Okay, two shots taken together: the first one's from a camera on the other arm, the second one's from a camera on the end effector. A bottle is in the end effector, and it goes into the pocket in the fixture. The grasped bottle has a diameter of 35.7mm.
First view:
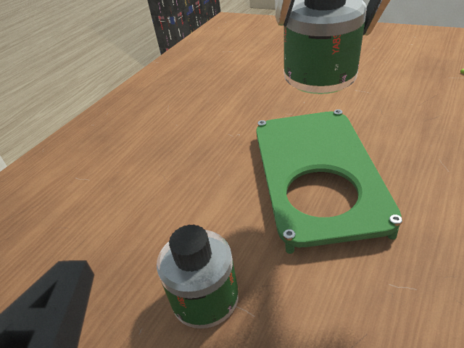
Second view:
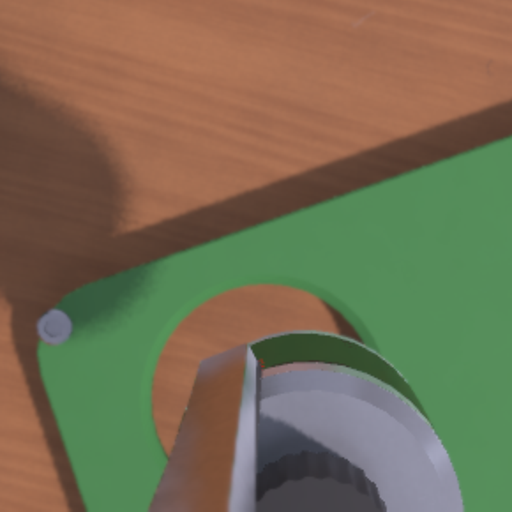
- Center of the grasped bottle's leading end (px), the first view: (319, 77)
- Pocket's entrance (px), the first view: (321, 188)
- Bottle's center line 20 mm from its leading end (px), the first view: (322, 38)
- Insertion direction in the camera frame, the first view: [0.12, 0.75, 0.65]
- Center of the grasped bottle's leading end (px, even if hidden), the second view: (303, 455)
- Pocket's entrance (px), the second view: (265, 399)
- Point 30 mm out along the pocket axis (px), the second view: (269, 427)
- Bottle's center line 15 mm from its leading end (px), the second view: (306, 482)
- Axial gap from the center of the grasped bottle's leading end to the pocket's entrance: 73.5 mm
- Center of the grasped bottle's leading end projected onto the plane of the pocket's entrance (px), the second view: (283, 381)
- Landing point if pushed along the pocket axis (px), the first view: (316, 184)

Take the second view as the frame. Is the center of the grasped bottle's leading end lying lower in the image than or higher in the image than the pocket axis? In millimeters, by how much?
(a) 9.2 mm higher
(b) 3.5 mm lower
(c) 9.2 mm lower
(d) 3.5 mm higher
d

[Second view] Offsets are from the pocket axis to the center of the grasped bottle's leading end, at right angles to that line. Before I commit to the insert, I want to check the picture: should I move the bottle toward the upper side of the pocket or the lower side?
Move it toward the lower side in the picture.

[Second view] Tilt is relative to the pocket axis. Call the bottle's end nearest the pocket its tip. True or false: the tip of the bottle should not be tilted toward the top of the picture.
True

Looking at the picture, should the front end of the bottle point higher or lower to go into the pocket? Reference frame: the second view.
lower

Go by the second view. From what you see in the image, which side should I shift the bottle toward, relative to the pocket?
The left

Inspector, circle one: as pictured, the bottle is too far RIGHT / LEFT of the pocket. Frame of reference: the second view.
Right

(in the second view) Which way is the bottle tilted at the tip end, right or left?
Right

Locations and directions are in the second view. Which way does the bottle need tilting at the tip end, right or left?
Left

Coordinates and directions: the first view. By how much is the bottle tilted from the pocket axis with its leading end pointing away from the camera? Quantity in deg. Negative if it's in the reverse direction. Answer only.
2
